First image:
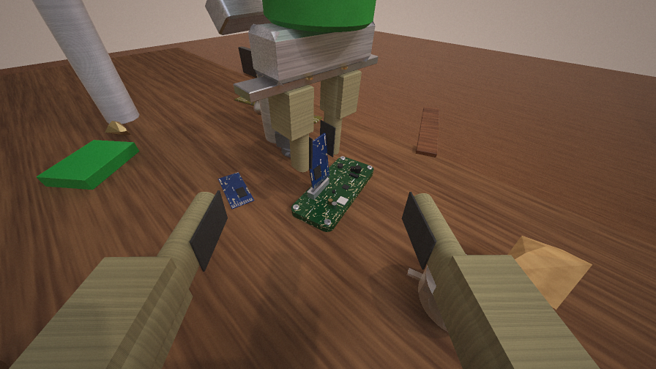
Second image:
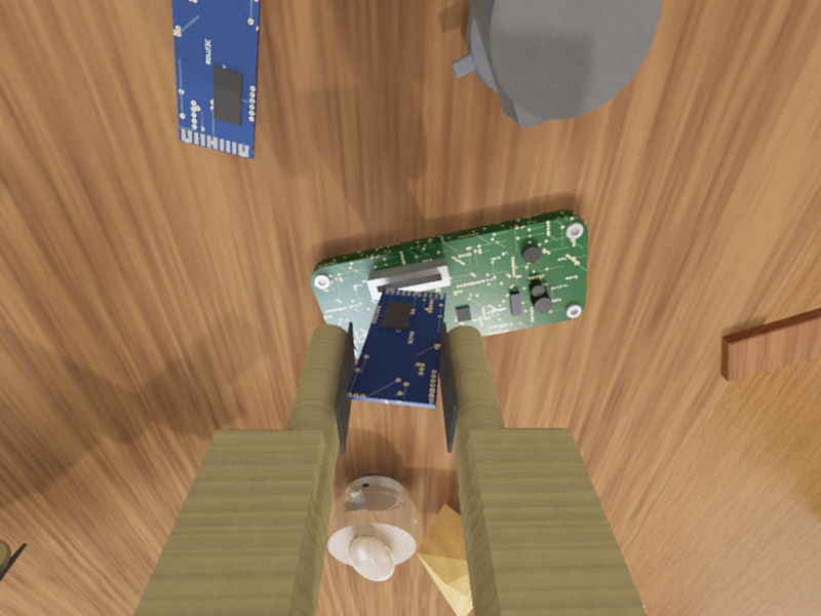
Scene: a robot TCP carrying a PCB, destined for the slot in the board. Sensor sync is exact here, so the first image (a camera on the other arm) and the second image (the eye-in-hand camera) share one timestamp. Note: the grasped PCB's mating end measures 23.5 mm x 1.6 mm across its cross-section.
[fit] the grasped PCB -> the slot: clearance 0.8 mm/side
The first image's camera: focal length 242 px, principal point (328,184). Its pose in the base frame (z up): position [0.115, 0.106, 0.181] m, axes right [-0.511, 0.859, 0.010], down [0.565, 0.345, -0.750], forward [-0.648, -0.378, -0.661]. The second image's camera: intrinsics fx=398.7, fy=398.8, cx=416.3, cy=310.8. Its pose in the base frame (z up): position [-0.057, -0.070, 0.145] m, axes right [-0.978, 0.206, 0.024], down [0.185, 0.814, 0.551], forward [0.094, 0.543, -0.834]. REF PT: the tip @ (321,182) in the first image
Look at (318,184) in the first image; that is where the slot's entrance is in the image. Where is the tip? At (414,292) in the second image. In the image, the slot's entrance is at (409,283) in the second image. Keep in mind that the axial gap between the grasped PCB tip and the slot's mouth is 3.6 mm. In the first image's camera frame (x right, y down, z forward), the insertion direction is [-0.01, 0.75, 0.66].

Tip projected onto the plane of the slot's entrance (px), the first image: (321,184)
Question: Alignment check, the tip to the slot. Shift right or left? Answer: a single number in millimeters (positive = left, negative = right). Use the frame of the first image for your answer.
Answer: +2.6
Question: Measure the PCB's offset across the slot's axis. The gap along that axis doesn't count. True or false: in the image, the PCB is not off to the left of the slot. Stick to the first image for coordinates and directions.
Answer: True
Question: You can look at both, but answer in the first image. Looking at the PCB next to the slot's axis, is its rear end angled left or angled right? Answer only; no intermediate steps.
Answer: Left
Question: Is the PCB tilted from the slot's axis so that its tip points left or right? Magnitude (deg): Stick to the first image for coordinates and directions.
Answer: Right, 5°
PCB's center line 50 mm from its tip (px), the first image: (315,143)
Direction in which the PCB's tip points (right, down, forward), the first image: [0.07, 0.67, 0.74]
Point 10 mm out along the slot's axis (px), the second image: (409,297)
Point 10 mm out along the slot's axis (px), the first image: (318,177)
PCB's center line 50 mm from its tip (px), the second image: (393,390)
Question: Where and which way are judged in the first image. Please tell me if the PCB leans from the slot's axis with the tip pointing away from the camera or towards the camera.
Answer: Away
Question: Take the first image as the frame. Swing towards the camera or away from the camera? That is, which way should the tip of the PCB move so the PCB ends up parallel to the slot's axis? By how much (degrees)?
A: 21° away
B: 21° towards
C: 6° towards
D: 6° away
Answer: C
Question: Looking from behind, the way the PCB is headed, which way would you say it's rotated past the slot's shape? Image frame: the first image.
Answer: Clockwise.
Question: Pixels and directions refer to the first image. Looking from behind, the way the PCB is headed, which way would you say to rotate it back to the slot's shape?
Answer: Counterclockwise.
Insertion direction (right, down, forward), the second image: [-0.02, -0.55, 0.83]
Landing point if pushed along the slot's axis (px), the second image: (414,287)
